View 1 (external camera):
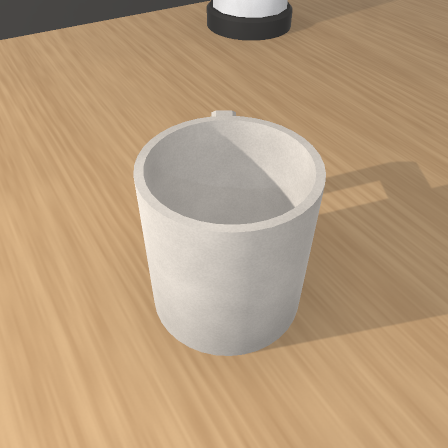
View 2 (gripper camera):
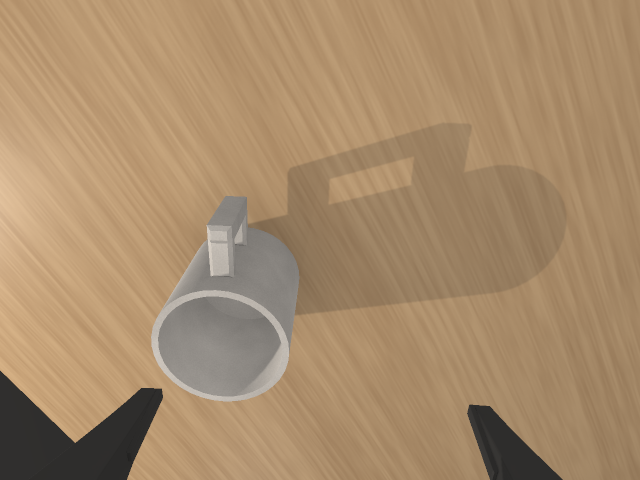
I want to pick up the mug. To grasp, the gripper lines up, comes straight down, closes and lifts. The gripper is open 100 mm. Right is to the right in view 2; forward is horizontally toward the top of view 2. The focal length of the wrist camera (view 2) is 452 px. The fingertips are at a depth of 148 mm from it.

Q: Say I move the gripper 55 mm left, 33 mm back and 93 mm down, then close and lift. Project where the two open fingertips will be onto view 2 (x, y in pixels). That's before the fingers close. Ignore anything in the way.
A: [130, 312] and [312, 321]

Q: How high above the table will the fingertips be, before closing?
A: 55 mm

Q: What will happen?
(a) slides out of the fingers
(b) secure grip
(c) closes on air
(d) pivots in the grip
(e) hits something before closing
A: b

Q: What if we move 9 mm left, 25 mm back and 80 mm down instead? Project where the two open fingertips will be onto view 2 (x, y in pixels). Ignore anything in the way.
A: [206, 315] and [402, 325]

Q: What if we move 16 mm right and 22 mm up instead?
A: [193, 449] and [546, 468]

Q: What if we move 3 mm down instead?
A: [165, 386] and [465, 401]

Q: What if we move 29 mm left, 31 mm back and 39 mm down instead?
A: [138, 381] and [367, 393]

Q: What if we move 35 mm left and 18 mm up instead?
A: [25, 433] and [364, 451]

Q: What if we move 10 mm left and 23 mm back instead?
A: [145, 442] and [431, 457]

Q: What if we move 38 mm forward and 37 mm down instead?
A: [182, 238] and [454, 252]

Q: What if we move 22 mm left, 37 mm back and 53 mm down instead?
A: [167, 370] and [380, 381]
